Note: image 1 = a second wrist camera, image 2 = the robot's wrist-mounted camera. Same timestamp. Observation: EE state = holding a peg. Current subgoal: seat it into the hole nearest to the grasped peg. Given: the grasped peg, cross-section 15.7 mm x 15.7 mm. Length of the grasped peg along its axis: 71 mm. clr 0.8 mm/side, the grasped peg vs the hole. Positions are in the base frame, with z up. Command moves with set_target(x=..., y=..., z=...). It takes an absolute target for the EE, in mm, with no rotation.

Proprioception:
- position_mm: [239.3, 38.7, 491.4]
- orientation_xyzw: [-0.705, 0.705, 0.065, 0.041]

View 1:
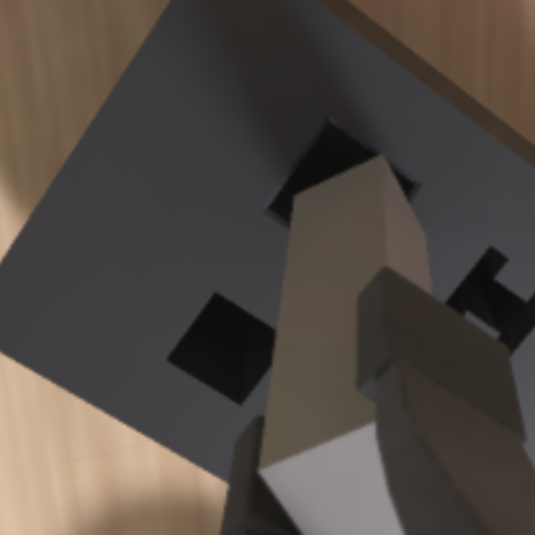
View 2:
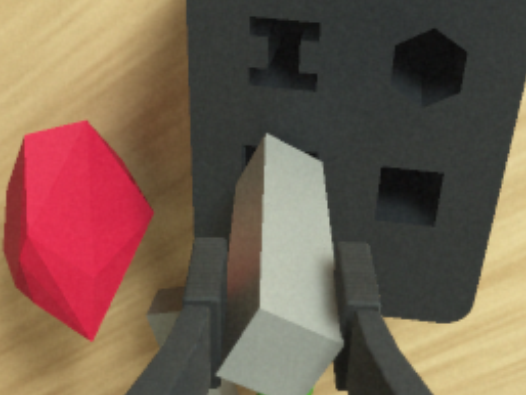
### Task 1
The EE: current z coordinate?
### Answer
491.4 mm
